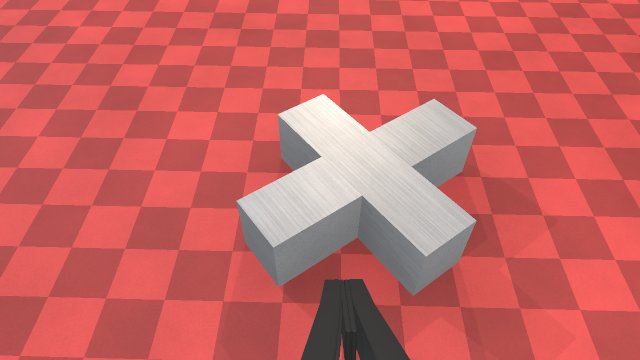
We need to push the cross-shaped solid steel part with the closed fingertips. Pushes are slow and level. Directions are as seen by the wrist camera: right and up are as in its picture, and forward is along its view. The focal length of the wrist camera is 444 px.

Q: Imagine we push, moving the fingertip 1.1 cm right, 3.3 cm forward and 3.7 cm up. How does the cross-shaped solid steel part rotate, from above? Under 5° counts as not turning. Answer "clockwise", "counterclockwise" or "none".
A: none
